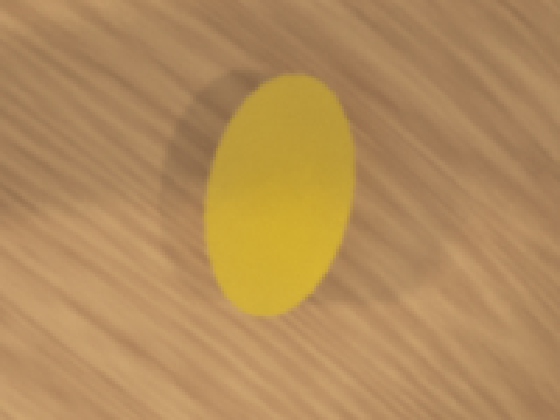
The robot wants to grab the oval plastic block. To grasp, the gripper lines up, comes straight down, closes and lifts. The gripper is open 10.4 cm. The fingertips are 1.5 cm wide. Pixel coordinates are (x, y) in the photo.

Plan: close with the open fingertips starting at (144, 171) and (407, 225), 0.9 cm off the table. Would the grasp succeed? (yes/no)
yes
